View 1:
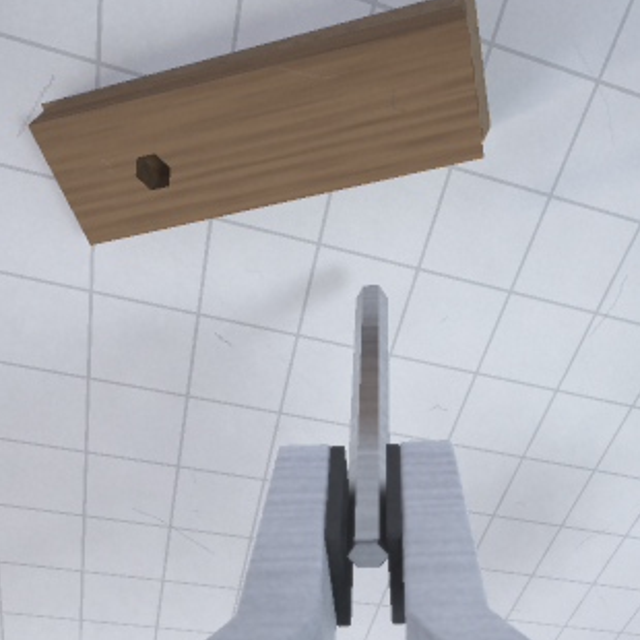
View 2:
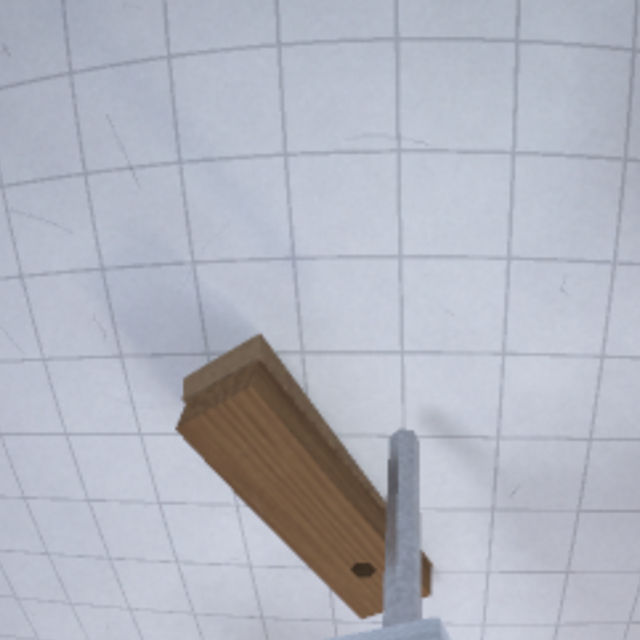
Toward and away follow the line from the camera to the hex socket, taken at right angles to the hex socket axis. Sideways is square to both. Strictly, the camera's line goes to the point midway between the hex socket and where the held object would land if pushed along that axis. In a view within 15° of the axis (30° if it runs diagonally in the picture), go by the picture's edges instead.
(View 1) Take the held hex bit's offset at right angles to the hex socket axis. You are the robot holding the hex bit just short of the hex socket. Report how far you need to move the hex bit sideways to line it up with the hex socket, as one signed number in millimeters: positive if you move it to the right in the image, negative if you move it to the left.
-42.1 mm
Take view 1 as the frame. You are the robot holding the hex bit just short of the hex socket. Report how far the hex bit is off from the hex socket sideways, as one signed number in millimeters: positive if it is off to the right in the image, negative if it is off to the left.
+42.1 mm
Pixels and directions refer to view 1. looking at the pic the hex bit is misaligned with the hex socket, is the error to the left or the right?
to the right
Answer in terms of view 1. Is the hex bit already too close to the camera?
No
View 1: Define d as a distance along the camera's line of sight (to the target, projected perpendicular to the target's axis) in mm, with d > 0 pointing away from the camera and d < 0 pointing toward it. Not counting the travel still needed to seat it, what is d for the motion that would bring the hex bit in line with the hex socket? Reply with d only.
-8.7
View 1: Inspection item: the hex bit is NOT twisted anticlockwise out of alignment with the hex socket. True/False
True
